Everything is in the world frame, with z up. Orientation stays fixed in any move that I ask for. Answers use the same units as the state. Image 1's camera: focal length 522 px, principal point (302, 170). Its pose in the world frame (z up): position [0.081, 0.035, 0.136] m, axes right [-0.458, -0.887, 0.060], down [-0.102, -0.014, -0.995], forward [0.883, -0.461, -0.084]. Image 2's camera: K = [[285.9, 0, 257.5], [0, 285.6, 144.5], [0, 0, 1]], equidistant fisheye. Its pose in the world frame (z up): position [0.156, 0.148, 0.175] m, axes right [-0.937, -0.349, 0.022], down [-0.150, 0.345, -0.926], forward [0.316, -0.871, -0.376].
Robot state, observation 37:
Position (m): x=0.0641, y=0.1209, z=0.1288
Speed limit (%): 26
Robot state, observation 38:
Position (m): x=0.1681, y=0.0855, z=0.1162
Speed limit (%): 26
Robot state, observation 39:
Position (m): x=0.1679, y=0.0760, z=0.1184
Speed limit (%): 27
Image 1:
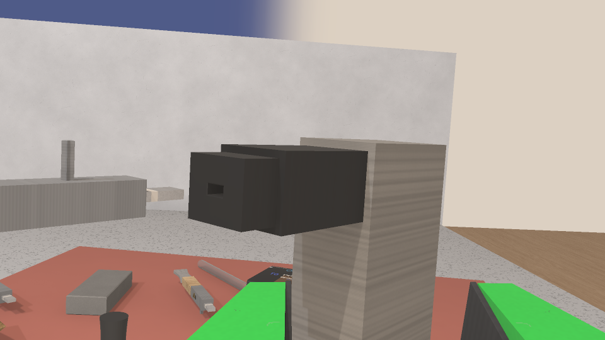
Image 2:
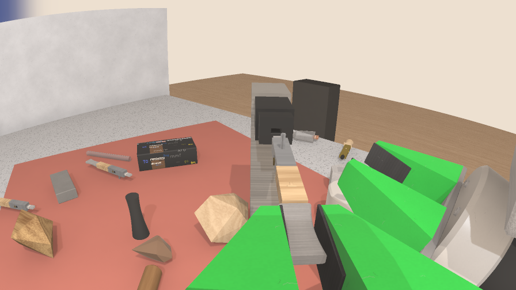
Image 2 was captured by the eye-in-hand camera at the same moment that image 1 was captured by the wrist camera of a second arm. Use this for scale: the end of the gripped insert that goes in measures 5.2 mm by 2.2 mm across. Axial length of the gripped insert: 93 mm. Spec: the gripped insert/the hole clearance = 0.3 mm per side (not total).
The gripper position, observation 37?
x=0.0641, y=0.1209, z=0.1288

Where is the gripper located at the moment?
x=0.1679, y=0.0760, z=0.1184

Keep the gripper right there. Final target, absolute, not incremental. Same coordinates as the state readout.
x=0.1679, y=0.0760, z=0.1184
